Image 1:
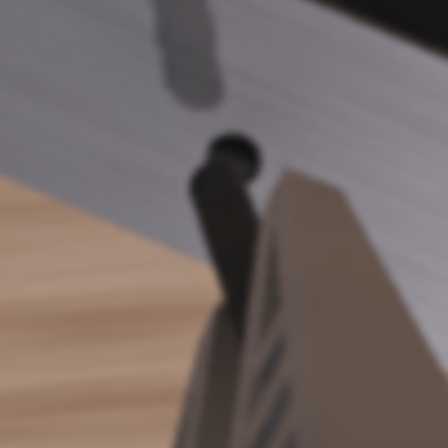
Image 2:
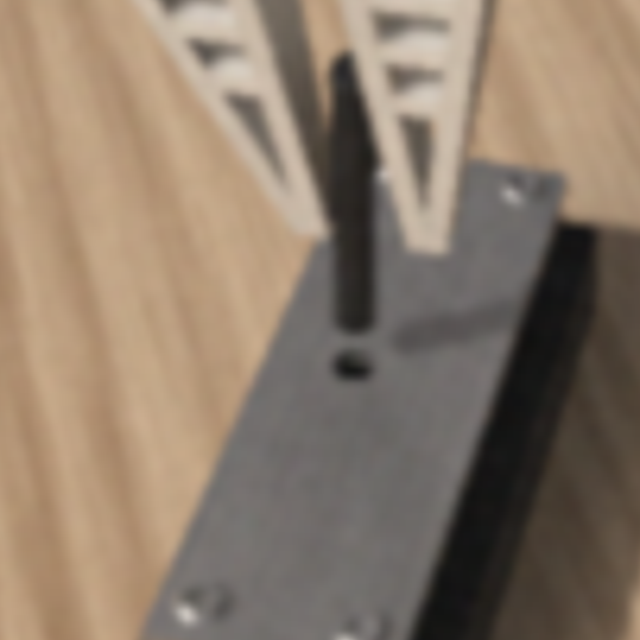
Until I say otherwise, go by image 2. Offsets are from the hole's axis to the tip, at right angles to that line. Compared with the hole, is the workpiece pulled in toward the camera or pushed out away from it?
Pushed out
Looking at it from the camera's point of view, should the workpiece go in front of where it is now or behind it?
front
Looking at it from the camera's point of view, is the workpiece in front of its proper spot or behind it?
behind
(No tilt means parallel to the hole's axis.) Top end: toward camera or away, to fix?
away
